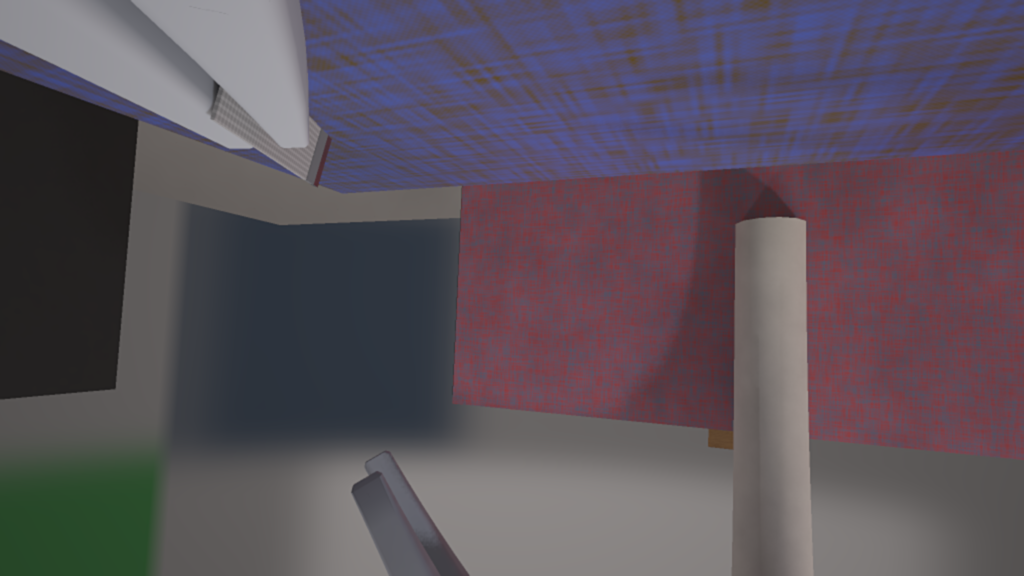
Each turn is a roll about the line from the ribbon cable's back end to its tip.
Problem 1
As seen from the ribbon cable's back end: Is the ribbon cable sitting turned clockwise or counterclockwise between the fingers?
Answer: clockwise
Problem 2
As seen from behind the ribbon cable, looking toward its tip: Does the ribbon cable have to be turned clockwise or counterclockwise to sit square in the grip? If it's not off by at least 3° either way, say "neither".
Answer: counterclockwise
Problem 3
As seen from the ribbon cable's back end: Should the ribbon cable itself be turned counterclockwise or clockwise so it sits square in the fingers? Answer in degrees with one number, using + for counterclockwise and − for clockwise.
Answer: 18
